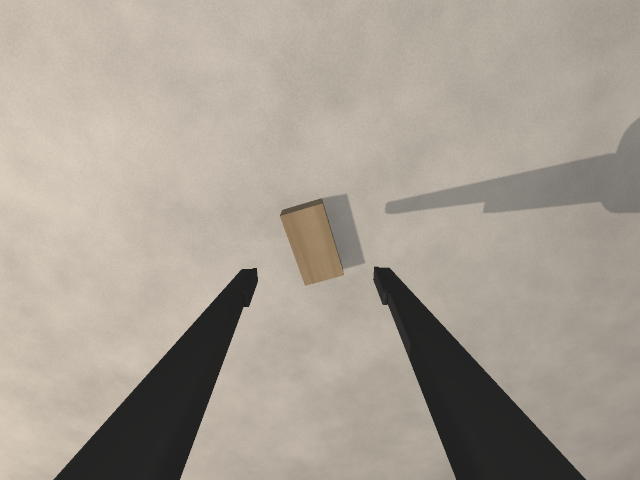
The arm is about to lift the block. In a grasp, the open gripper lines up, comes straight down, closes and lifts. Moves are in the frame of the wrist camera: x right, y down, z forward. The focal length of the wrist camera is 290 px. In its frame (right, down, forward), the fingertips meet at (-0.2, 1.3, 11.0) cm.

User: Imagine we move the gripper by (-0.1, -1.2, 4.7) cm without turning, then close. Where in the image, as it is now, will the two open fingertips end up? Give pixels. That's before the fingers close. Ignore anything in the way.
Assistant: (273, 242) and (354, 241)

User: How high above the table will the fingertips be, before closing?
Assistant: 0.6 cm

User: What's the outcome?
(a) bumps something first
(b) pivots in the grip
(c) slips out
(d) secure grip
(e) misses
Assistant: d

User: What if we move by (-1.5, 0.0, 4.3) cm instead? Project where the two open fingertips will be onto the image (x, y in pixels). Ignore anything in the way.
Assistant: (246, 264) and (329, 263)

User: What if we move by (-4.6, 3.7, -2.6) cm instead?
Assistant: (79, 411) and (232, 408)

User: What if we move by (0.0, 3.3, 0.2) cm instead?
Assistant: (258, 360) and (372, 358)
